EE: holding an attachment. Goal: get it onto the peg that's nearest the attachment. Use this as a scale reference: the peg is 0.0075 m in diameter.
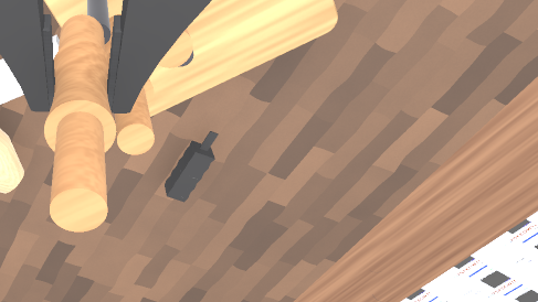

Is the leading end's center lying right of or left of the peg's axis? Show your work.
Leading end at [82, 35], peg at [98, 35]
Gap along the axis ≈ 0.9 mm
Pushed straight on, it lands at [82, 34]
Its miss has a component of 16.9 px left
Scale that way ≈ 3.15 px/mm
Offset = 16.9 / 3.15 = 5.4 mm
Answer: Left
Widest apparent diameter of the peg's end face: 24 px
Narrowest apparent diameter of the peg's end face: 22 px
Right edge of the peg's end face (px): [110, 34]
